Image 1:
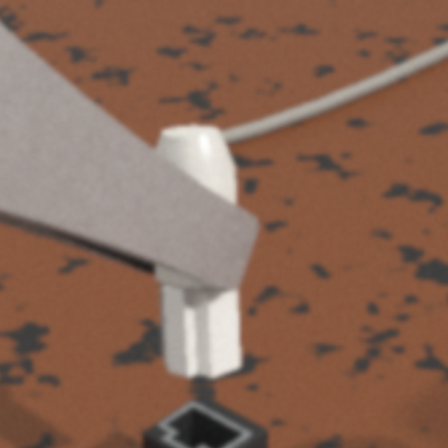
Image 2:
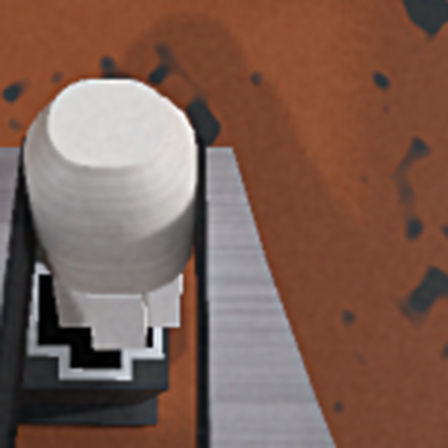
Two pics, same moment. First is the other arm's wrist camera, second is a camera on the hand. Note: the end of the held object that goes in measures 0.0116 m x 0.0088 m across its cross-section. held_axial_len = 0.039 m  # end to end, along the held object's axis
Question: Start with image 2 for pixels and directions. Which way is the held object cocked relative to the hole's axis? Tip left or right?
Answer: Right
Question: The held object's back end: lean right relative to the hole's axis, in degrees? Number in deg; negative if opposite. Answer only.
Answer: -13
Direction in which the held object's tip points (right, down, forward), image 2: [0.00, 0.58, 0.81]
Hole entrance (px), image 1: [204, 429]
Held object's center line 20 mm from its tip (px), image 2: [114, 214]
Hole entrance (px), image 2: [96, 311]
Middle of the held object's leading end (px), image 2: [121, 293]
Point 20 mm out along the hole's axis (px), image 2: [134, 280]
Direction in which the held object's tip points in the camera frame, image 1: [0.09, 0.92, 0.37]
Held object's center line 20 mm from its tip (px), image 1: [195, 250]
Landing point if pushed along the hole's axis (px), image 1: [203, 430]
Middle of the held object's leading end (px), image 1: [201, 366]
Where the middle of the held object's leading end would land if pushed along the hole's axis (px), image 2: [95, 314]
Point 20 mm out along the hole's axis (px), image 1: [202, 334]
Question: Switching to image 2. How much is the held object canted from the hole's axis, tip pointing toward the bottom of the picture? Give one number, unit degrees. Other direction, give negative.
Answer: 11
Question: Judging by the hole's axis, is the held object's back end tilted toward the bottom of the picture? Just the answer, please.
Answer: No
